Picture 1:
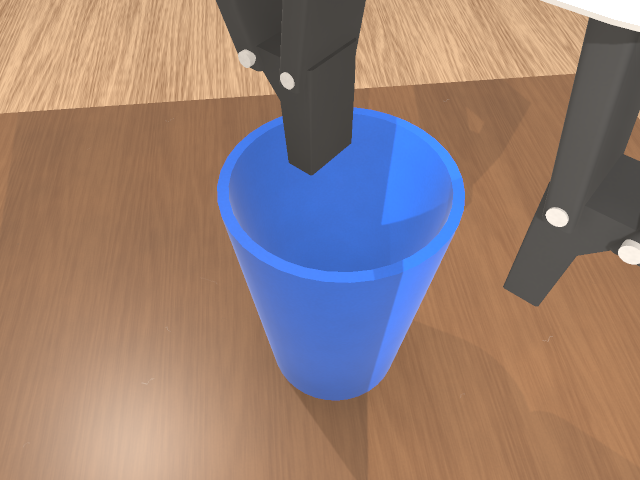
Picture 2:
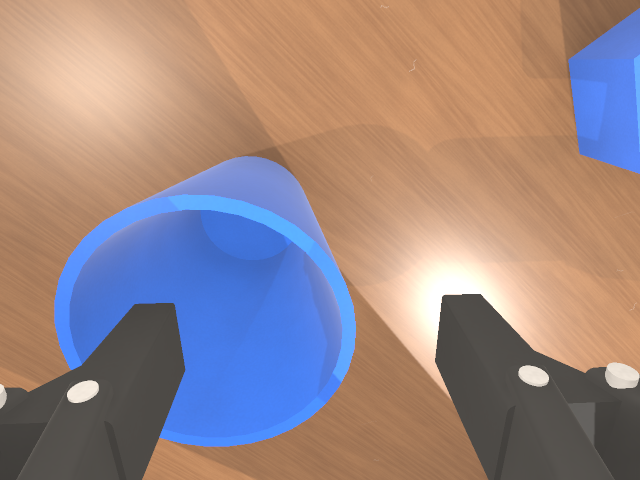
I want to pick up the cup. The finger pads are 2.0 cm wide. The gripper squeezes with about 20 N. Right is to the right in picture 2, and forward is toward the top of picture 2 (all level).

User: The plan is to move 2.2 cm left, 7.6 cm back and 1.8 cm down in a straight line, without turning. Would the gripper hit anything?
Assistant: Yes
